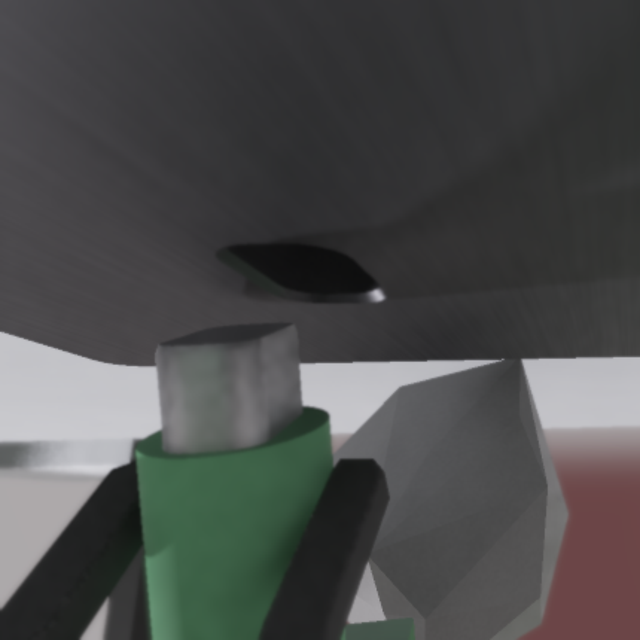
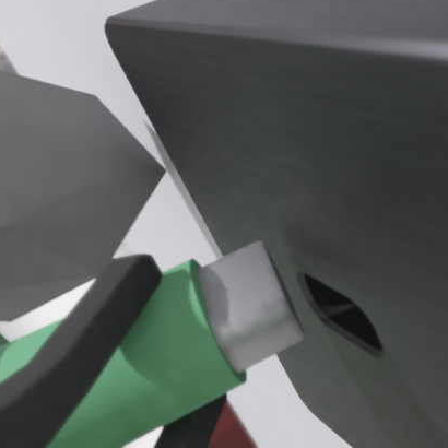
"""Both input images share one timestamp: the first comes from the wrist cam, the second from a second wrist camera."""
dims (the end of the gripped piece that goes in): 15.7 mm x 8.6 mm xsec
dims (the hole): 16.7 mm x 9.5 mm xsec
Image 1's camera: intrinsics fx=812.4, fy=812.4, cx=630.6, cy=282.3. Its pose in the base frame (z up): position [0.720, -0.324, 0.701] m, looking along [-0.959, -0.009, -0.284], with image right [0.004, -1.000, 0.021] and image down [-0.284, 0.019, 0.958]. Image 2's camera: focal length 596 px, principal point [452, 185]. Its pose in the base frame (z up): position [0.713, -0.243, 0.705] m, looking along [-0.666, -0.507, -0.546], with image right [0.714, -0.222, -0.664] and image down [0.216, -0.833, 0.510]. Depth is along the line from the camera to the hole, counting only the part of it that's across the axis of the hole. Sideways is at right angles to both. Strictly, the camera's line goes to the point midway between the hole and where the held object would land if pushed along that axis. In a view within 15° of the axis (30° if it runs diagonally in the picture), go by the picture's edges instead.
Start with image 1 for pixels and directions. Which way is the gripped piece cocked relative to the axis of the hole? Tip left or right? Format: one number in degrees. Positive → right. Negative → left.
-10

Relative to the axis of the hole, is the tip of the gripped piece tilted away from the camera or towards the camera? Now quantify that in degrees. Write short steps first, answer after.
If it were straight, the gripped piece would be seen about 78° from end-on
It's seen about 96° from end-on
Its tail end leans 96 - 78 = 18° away from the camera, so its tip points towards the camera
Answer: 18 degrees towards

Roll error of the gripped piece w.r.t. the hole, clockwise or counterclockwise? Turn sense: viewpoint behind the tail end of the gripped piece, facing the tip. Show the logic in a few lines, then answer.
Across its tip, its midline runs from [183, 335] to [279, 330]
Matched to the hole, that would run from [186, 335] to [277, 331]
So it's rolled about 7° clockwise
Answer: Clockwise

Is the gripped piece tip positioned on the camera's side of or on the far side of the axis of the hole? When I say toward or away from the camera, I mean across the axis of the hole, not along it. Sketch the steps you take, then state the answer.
Image 1: tip at [231, 333], hole at [308, 277]
Image 2: tip at [283, 286], hole at [338, 313]
Let g be the gap along the axis, d the offset away from image 1's camera, and s the offset to the right in image 1
s ≈ -5.8 mm
In image 1 it looks 5.6 mm out along the axis: 0.96 g + 0.28 d + 0.01 s = 5.6
In image 2 it looks -7.3 mm across the axis (down is positive): -0.9 d + 0.43 s = -7.3
Solving: g = 4.3 mm, d = 5.3 mm
Answer: Far side

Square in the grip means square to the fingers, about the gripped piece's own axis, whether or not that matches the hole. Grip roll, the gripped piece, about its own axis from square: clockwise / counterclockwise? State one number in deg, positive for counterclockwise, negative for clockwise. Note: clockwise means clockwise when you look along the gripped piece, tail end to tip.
-8
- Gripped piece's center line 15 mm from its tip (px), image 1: [244, 495]
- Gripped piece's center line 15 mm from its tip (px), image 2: [169, 342]
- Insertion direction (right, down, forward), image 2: [0.66, -0.51, 0.55]
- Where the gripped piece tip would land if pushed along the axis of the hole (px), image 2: [309, 267]
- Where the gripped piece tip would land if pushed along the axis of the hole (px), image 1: [237, 286]

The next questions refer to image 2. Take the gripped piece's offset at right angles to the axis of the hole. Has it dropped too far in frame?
No

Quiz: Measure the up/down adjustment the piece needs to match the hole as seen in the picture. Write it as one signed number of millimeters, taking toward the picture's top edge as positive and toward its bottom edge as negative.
-7.4 mm

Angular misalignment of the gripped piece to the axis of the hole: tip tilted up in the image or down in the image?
Down
